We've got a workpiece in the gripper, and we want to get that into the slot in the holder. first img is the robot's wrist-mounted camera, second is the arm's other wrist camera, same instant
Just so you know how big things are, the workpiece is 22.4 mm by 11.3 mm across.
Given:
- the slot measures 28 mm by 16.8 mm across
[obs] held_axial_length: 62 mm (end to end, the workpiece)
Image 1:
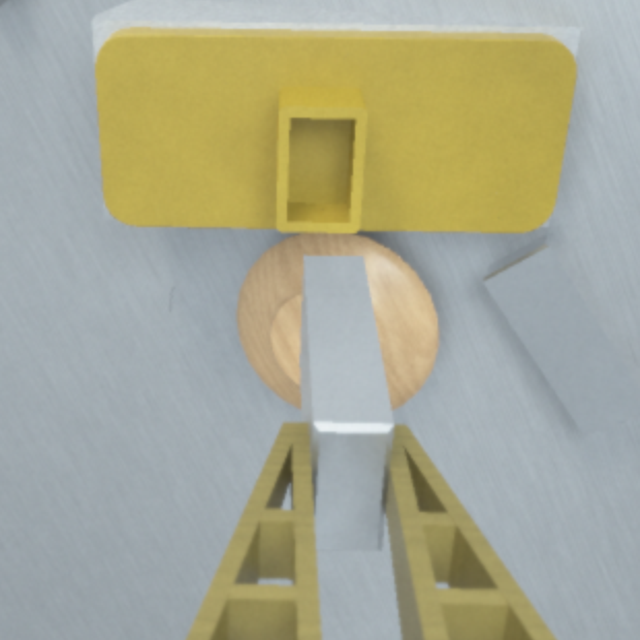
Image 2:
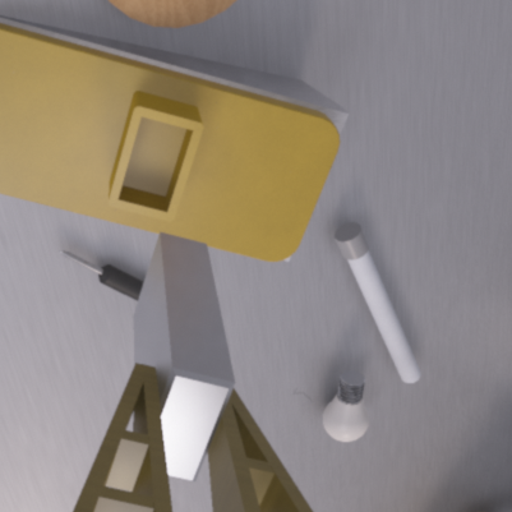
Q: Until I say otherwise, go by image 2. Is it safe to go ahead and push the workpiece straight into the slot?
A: Yes. It's lined up and straight, so guide it straight in.
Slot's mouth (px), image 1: (320, 171)
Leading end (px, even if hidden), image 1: (330, 307)
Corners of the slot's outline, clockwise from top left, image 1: (289, 117), (356, 118), (349, 223), (286, 222)
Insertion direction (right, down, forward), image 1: [0.02, -0.51, 0.86]
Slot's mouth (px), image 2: (154, 165)
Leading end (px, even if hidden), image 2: (169, 278)
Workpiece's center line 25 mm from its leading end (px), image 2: (174, 329)
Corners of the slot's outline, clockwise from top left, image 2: (141, 116), (193, 130), (167, 212), (117, 199)
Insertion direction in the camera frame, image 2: [0.02, -0.51, 0.86]
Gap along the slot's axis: 83.3 mm
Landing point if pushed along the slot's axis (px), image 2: (157, 166)
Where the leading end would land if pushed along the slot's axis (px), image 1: (316, 171)
